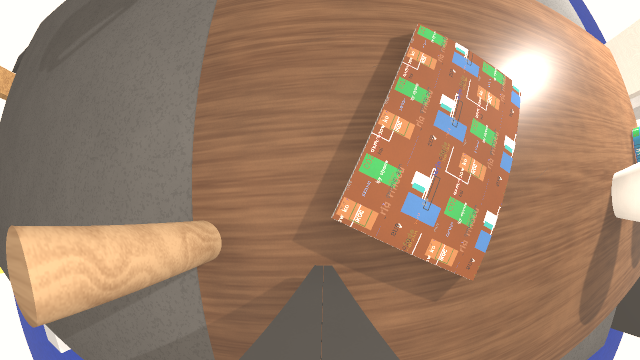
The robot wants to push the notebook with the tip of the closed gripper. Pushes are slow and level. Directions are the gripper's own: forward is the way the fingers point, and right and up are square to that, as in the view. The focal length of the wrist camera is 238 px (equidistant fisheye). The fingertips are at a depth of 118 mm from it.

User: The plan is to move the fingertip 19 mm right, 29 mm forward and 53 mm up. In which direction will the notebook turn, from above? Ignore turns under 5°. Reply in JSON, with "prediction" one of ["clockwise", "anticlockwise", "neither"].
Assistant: {"prediction": "clockwise"}

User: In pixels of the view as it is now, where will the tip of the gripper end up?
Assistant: [361, 157]

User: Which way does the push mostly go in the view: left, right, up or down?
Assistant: up

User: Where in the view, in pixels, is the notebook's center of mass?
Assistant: [451, 138]
